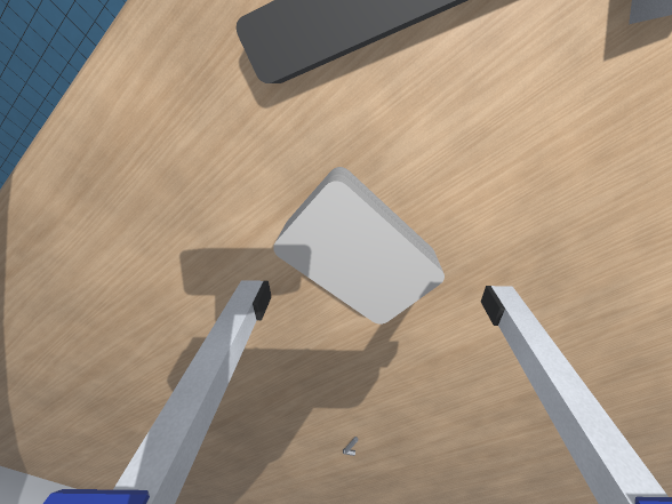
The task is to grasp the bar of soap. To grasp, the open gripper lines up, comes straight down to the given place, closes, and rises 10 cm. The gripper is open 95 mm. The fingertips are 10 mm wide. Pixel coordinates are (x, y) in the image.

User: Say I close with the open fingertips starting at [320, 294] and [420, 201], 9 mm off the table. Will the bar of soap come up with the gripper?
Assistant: Yes
